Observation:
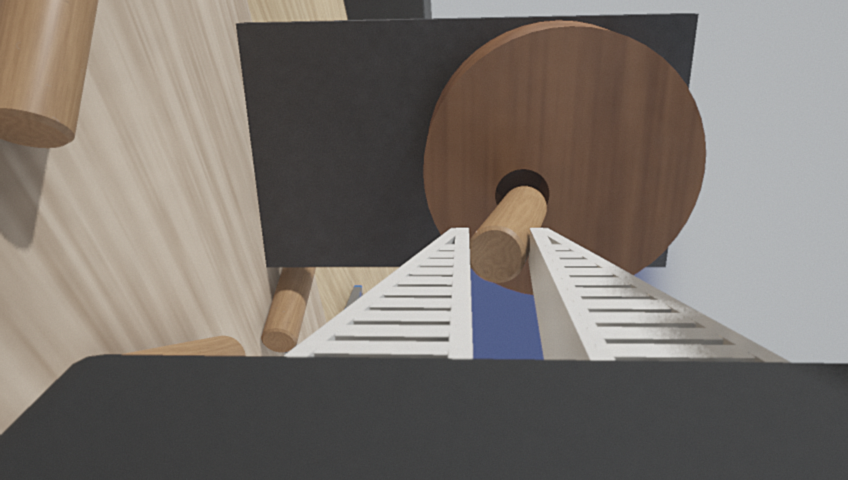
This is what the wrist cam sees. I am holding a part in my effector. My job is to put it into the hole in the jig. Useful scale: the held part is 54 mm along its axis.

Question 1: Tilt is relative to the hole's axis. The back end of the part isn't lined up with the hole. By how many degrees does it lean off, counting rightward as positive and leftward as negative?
-9°

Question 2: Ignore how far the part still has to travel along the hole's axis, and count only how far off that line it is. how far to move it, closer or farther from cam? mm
closer, 1.5 mm

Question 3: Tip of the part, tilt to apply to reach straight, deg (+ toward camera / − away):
11°
